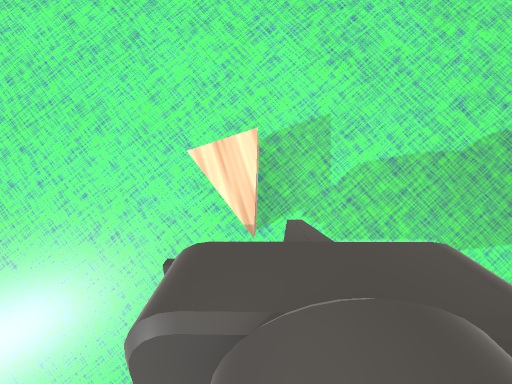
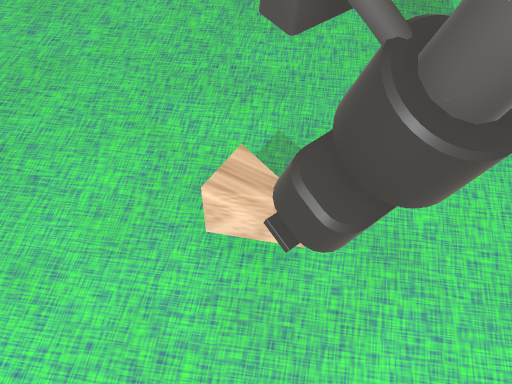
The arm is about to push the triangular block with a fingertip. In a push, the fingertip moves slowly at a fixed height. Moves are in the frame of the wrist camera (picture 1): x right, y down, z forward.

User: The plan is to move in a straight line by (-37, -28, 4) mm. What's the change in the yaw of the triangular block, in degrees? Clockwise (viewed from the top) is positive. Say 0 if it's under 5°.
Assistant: 34

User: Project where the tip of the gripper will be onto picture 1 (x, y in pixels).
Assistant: (240, 186)
